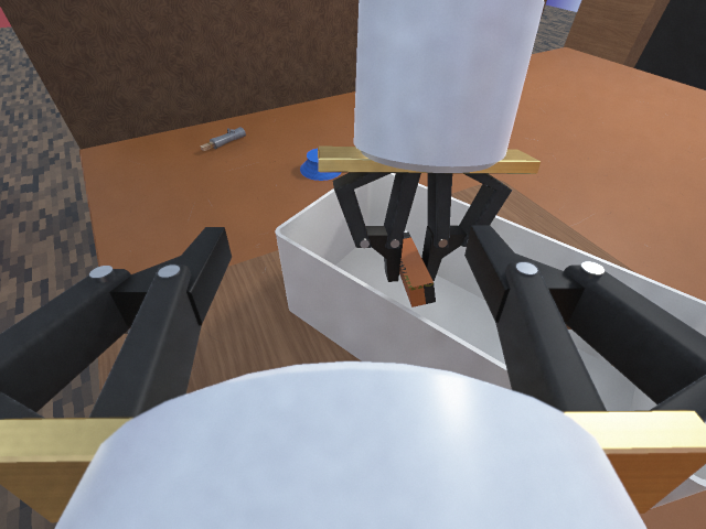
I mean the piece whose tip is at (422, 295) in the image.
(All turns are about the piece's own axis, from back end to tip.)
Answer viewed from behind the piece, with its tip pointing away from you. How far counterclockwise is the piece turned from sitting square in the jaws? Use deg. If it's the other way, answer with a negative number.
-14
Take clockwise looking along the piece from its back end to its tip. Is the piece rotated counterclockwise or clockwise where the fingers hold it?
Clockwise
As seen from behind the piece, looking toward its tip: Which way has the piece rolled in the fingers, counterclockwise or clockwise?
Clockwise
